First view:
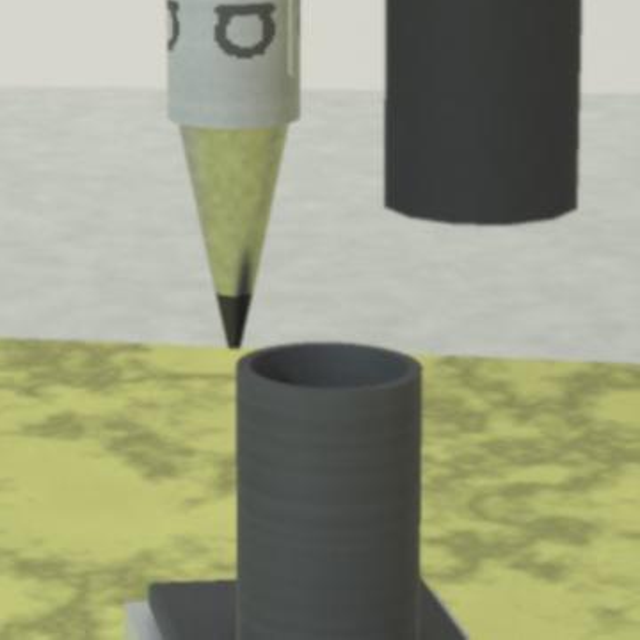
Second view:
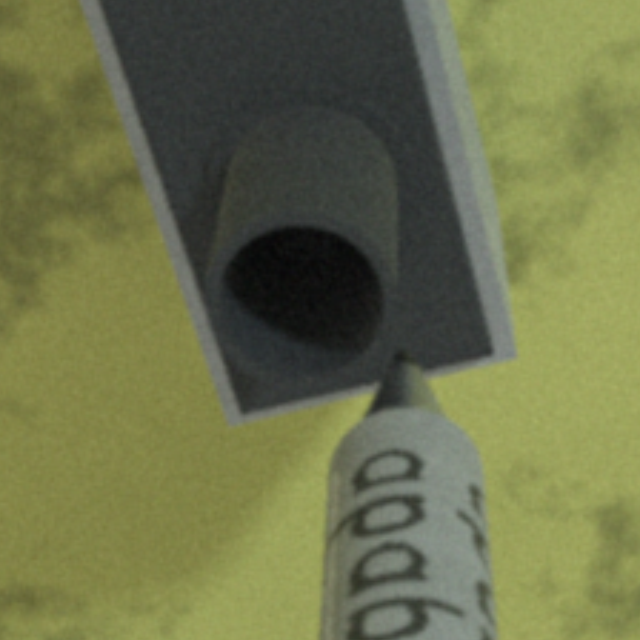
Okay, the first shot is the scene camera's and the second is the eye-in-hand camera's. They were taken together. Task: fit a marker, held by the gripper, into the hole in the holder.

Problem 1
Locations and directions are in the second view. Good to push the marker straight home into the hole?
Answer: Not yet. Move the marker 9.9 mm to the left and 4.8 mm nearer to the camera. Then push it straight in.
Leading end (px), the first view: (234, 347)
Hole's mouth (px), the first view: (328, 366)
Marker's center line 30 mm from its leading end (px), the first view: (233, 58)
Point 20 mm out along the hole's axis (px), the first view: (329, 169)
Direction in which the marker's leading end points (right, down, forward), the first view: [0.04, 0.98, 0.19]
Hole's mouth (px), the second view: (301, 302)
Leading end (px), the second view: (403, 354)
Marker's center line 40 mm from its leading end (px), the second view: (407, 578)
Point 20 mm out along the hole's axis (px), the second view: (292, 399)
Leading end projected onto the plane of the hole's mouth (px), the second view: (403, 353)
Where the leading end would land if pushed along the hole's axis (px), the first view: (234, 349)
